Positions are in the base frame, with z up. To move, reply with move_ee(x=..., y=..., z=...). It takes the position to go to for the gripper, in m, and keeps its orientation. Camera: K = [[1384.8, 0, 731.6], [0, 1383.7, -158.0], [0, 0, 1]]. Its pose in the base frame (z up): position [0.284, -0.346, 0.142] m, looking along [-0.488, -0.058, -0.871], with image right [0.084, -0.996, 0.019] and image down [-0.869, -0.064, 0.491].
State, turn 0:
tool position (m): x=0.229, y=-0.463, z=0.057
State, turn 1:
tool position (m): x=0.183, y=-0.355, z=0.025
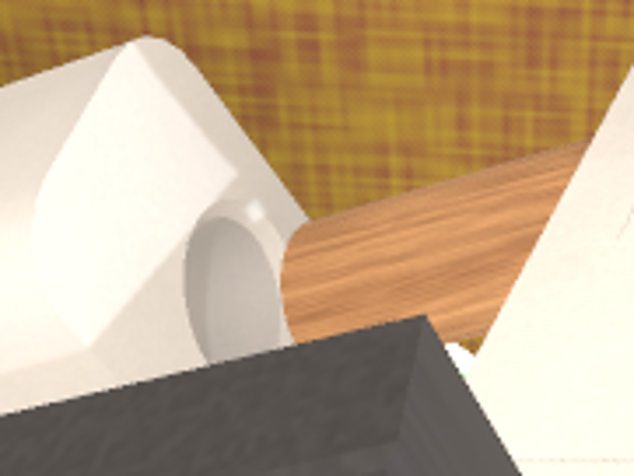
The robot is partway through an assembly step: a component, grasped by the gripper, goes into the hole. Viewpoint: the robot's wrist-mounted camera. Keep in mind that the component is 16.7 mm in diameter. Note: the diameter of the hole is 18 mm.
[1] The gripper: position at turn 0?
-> x=0.229, y=-0.463, z=0.057
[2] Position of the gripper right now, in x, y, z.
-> x=0.183, y=-0.355, z=0.025
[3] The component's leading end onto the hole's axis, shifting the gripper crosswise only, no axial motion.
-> move_ee(x=0.187, y=-0.353, z=0.026)
